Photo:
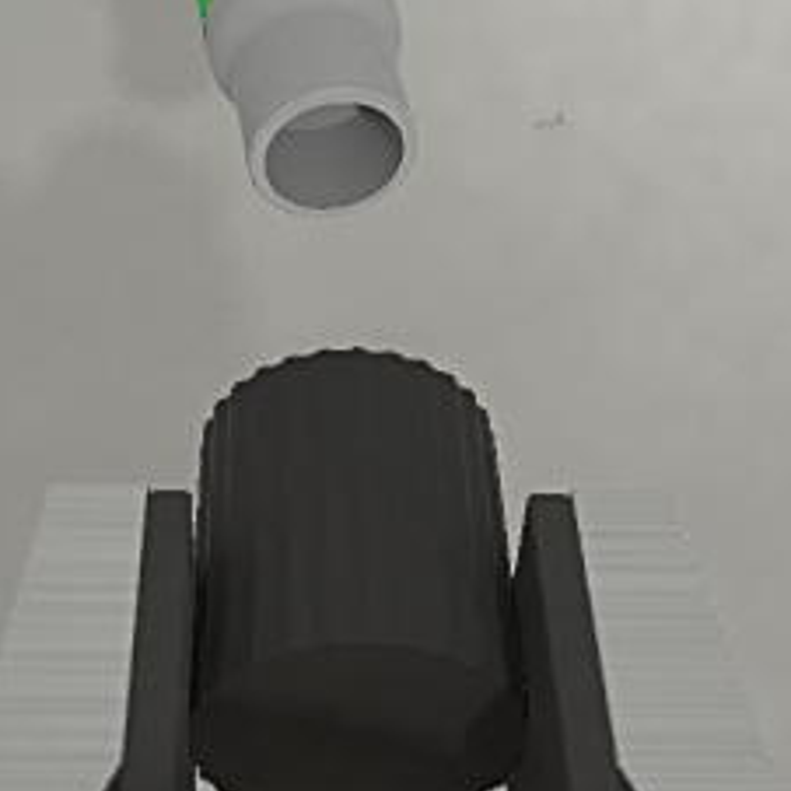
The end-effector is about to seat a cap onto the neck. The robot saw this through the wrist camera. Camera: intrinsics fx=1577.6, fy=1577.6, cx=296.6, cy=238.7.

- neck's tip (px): [334, 157]
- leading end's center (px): [347, 450]
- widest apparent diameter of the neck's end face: 173 px
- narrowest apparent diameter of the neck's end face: 126 px
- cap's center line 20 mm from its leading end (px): [356, 726]
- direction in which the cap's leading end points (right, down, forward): [0.00, -0.66, 0.75]
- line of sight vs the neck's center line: 43°
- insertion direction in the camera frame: [-0.15, -0.70, 0.70]
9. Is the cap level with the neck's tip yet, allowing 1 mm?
no
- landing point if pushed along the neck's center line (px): [279, 144]
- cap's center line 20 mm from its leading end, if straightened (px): [410, 734]
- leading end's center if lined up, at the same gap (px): [411, 461]
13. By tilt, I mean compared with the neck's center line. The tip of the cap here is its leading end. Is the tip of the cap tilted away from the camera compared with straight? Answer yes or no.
yes
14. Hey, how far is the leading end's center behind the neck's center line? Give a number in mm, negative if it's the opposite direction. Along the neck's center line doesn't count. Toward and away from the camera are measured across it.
-2.7
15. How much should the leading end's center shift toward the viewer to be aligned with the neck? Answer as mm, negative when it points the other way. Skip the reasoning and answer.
-2.7
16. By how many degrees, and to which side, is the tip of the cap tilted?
8° to the right
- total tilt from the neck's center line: 10°
